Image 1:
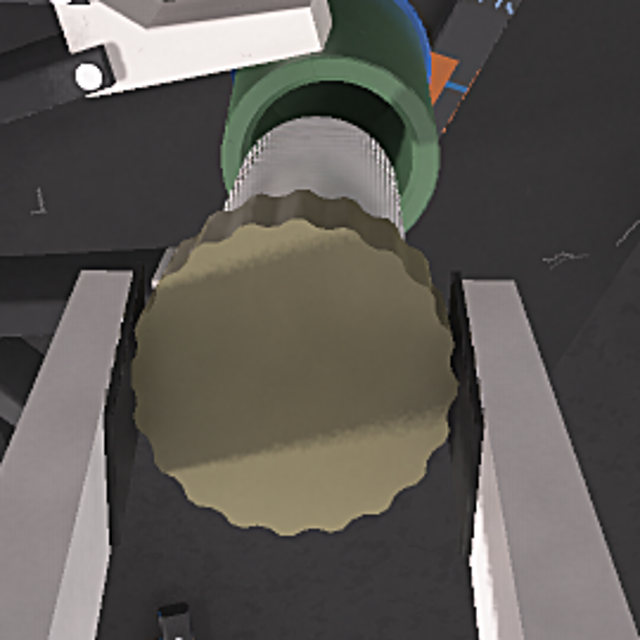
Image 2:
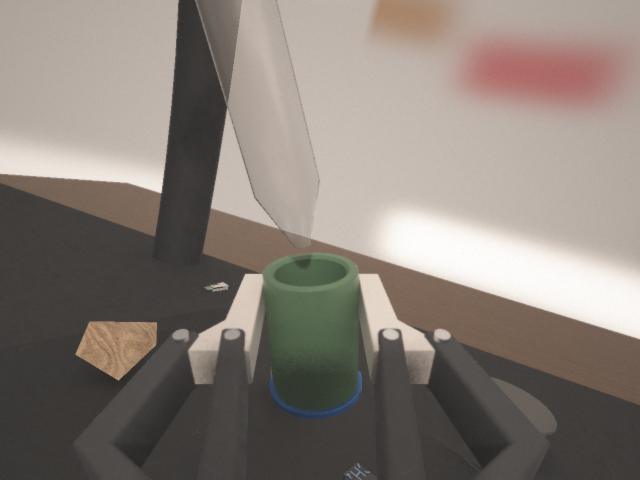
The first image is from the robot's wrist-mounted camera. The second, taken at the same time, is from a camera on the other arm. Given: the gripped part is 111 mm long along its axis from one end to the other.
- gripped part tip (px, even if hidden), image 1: (319, 172)
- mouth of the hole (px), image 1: (330, 161)
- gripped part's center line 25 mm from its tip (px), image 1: (316, 202)
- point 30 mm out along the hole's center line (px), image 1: (330, 234)
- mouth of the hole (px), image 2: (310, 269)
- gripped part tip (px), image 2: (302, 245)
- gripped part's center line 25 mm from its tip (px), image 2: (284, 178)
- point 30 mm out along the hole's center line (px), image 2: (306, 190)
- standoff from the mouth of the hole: 10.0 mm
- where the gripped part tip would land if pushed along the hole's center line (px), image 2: (304, 270)
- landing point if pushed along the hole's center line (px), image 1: (320, 150)
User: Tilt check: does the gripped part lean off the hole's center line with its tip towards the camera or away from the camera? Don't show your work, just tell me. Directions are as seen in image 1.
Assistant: away
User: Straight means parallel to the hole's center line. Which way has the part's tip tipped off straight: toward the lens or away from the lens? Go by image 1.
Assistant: Away from the lens, by 12°.
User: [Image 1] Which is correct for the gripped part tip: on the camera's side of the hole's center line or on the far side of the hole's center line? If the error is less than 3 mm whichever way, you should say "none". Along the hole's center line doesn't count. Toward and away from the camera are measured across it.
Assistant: none
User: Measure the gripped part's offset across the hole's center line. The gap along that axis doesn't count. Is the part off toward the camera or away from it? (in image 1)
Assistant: toward
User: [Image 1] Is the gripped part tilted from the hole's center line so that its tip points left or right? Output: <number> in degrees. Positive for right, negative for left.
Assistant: 1
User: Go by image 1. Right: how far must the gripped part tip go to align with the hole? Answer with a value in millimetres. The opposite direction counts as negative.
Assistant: 1.7
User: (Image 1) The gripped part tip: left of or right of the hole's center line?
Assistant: left
